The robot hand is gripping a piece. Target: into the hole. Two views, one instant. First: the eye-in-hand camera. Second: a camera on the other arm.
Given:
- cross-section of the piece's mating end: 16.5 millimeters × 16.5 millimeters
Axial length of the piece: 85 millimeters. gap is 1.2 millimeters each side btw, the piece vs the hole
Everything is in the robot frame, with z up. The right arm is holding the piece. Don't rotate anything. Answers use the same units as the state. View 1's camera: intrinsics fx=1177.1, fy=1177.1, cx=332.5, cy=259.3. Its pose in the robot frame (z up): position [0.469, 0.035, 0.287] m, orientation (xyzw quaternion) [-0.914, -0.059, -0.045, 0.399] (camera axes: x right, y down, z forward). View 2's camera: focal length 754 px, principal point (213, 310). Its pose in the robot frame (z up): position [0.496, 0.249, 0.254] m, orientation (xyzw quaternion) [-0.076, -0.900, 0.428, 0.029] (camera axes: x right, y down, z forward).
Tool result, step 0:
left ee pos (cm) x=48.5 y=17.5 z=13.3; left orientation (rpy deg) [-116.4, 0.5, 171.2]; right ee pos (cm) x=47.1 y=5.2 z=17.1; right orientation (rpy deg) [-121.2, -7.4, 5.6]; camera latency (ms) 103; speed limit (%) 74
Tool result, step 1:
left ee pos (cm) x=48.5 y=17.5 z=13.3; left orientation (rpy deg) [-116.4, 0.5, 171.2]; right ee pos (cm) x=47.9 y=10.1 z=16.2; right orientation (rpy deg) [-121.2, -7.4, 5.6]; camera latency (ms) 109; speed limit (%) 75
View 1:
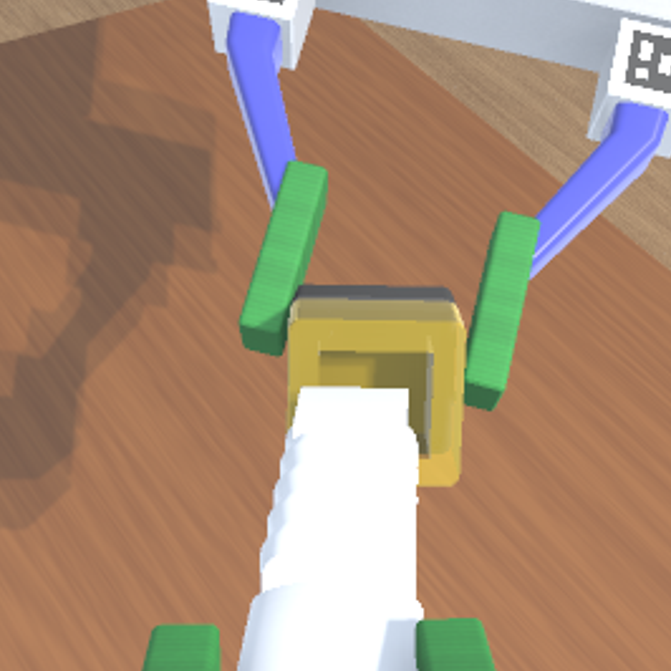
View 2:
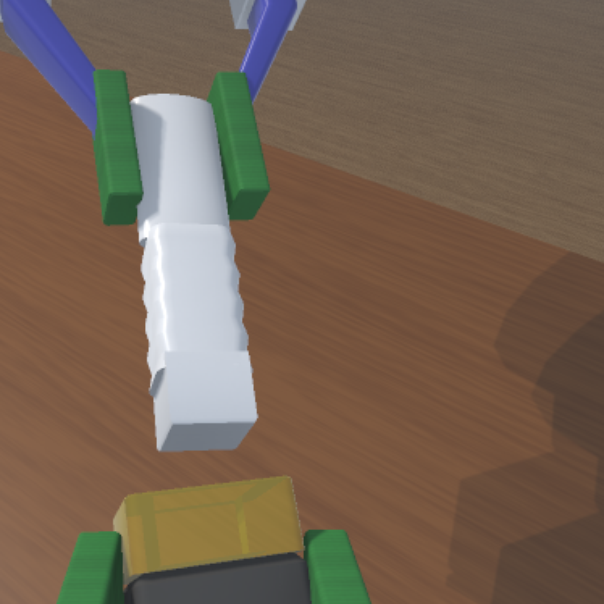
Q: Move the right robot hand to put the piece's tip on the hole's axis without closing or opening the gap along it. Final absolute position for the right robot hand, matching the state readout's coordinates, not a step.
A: x=48.2 y=10.1 z=16.3
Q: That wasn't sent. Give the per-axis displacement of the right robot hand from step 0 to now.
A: x=0.8 y=4.9 z=-0.9
